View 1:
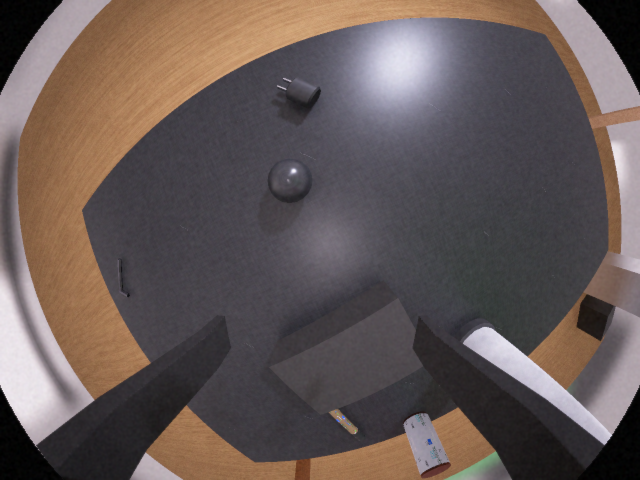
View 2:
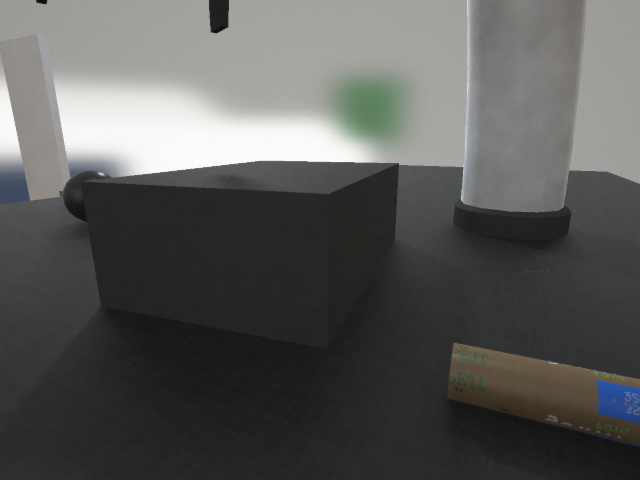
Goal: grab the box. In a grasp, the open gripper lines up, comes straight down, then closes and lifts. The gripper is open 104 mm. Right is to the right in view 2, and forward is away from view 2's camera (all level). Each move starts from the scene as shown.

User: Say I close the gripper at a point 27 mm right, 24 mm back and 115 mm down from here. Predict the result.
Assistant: A finger hits the box on the way in.

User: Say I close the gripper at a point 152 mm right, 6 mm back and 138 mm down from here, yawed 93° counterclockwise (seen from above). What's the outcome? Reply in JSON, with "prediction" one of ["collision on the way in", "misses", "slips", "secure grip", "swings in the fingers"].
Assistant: {"prediction": "slips"}
